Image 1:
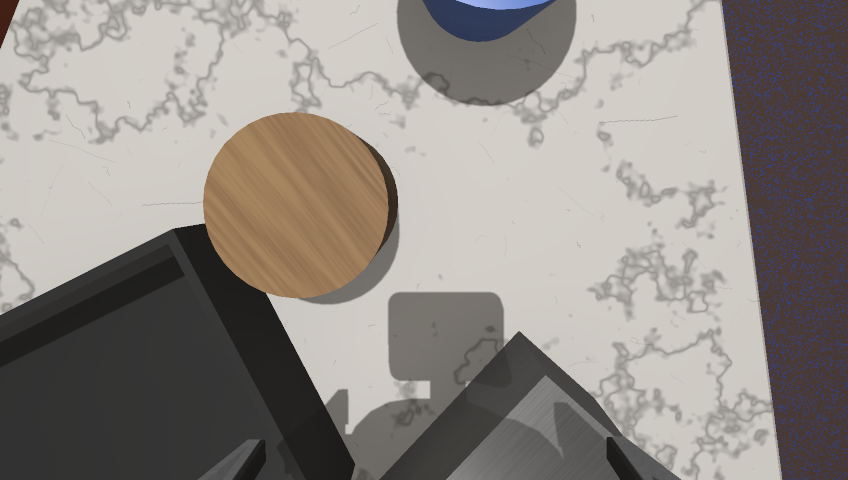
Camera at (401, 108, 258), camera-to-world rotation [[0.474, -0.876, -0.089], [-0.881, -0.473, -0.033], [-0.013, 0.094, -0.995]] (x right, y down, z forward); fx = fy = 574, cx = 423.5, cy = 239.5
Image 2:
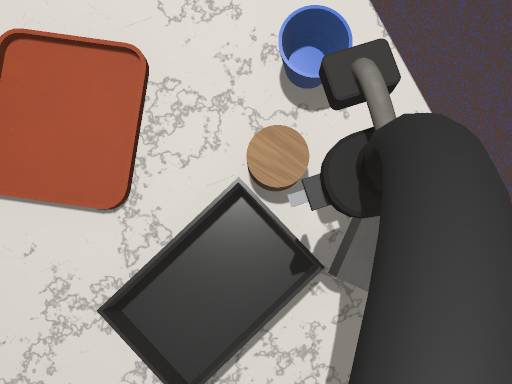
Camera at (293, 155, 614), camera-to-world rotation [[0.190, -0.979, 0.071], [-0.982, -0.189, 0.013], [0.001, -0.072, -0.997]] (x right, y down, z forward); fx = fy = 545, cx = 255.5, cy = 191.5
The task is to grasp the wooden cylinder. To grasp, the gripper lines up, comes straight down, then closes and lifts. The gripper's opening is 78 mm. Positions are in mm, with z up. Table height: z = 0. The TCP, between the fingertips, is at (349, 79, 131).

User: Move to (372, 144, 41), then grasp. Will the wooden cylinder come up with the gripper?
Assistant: Yes
